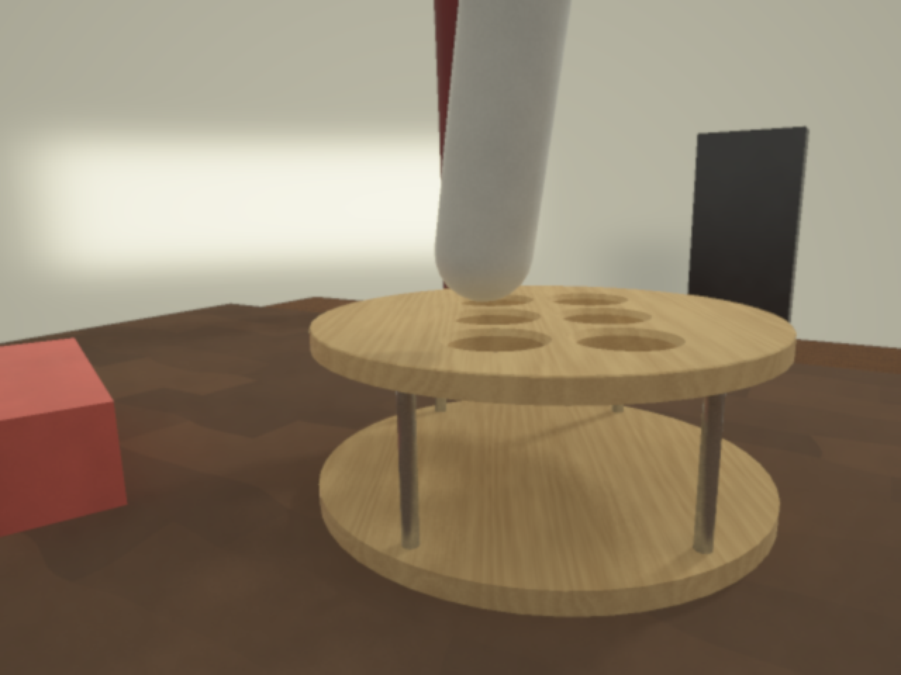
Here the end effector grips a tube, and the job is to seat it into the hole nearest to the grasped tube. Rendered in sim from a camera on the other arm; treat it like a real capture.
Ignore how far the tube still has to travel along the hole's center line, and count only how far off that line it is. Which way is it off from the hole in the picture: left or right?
Left
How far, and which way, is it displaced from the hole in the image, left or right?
4.7 mm left
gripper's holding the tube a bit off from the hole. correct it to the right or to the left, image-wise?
to the right
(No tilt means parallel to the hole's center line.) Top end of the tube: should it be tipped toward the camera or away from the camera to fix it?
away
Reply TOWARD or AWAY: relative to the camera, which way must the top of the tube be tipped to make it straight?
AWAY
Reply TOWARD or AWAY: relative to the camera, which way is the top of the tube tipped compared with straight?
TOWARD
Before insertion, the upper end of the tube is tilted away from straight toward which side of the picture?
Right
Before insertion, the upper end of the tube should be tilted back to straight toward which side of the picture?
Left
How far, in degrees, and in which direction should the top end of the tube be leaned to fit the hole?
7° to the left
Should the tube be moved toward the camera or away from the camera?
away from the camera
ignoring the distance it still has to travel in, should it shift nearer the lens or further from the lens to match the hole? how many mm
further from the lens, 4.6 mm
